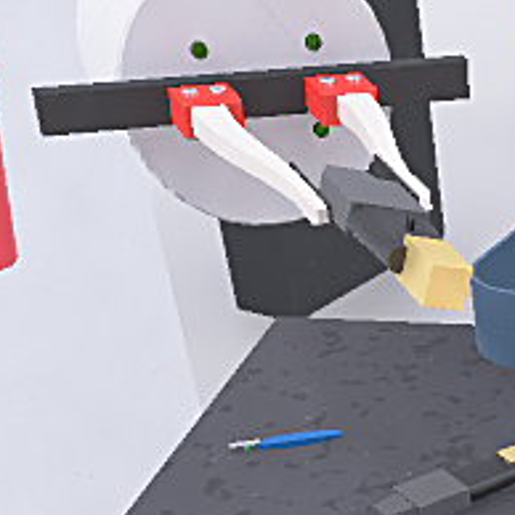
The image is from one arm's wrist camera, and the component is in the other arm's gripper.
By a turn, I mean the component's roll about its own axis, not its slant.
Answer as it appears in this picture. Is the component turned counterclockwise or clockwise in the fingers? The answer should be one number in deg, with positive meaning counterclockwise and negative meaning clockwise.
-15

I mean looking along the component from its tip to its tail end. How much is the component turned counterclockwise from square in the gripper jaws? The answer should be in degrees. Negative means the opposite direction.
-15
